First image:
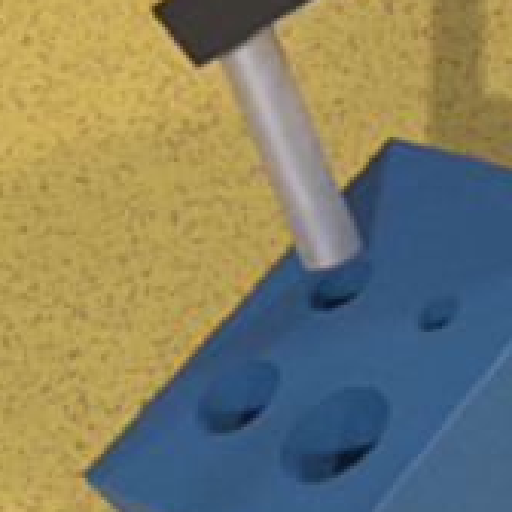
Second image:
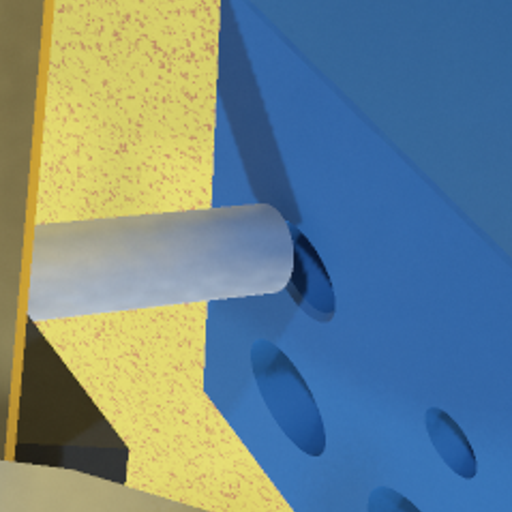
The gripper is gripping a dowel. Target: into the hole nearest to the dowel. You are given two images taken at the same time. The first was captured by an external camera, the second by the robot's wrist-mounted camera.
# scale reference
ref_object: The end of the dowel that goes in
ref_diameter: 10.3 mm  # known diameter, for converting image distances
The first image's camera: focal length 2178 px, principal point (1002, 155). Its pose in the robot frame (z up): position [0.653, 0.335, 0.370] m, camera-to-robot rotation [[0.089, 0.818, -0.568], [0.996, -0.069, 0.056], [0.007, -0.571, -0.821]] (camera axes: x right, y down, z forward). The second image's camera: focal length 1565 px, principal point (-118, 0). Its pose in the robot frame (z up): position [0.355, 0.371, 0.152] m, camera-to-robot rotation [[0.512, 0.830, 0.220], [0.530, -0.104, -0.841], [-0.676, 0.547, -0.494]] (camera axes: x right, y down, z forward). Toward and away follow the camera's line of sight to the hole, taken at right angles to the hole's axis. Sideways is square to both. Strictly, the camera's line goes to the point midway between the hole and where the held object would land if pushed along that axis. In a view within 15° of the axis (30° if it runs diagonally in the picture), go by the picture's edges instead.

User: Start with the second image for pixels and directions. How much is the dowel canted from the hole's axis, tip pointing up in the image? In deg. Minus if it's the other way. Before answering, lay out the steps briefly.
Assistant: Tip at (266, 247)
20 mm back along its center line: (116, 263)
If it were straight, that would be at (118, 317)
The difference has a component of 48.4 px up in the image
At about 9.11 px/mm, that's 48.4 / 9.11 = 5.3 mm
Its rear end leans asin(5.3 / 20) = 15° that way, so its tip points down in the image
Answer: -15

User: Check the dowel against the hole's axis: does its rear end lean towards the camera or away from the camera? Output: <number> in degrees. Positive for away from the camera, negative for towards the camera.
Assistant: -13
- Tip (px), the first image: (332, 254)
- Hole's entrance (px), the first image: (339, 282)
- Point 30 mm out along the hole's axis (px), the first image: (244, 164)
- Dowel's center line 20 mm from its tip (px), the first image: (290, 152)
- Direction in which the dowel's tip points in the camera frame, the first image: [0.24, 0.89, 0.39]
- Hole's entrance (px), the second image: (300, 270)
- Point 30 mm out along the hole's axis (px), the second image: (77, 376)
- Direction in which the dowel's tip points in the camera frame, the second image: [0.93, -0.03, 0.36]
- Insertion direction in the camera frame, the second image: [0.90, -0.36, 0.24]
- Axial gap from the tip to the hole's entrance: 3.0 mm
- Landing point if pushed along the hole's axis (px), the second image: (288, 237)
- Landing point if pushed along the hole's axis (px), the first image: (341, 265)

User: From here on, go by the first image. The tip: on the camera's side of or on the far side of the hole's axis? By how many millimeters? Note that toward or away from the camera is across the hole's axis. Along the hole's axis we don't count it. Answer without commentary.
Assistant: 3.6 mm to the far side

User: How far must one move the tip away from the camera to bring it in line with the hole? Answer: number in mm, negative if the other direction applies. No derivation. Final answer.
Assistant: -3.6
